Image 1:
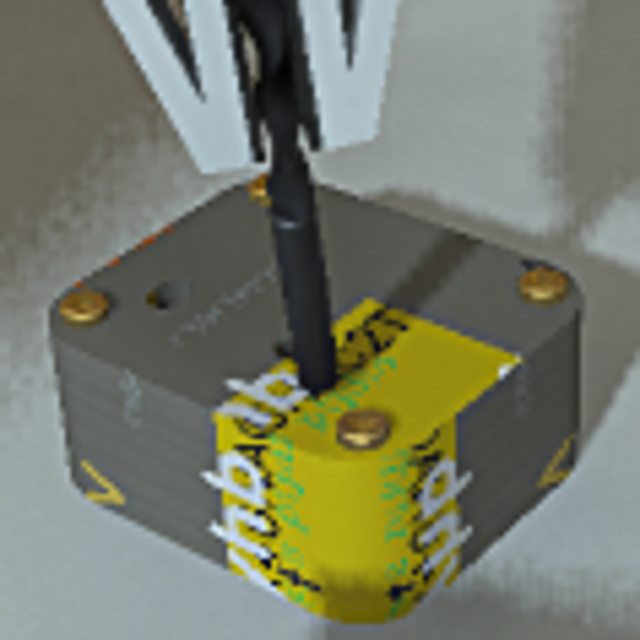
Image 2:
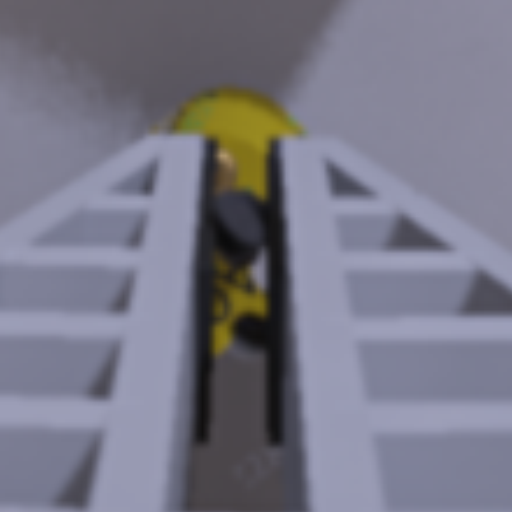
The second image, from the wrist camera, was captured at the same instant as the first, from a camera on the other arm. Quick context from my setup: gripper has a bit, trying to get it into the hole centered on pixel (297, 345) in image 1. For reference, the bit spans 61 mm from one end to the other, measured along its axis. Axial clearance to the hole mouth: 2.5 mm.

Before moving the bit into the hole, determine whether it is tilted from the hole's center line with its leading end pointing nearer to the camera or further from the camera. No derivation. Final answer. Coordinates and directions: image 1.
Further

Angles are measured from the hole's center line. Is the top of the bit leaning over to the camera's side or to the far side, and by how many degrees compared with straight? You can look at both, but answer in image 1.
To the camera's side, 20 degrees.

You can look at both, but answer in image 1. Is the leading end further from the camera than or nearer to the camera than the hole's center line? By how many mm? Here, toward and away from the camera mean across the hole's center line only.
Nearer, 10.1 mm

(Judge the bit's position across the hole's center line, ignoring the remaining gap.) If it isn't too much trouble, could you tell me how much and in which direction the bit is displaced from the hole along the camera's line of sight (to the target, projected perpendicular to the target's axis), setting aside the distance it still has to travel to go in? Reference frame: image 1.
10.1 mm toward the camera

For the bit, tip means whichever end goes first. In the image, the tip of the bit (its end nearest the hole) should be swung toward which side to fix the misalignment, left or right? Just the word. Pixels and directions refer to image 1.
left

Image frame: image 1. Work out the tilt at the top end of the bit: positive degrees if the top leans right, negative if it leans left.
-3°
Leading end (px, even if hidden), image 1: (319, 379)
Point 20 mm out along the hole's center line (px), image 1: (286, 183)
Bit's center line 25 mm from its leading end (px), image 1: (295, 224)
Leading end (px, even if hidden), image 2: (240, 247)
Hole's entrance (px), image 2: (249, 335)
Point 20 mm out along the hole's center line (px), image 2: (228, 408)
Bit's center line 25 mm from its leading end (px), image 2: (240, 238)
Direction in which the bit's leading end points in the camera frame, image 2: [0.00, 0.26, 0.96]
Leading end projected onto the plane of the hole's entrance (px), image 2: (242, 240)
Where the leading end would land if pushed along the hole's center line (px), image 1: (320, 399)
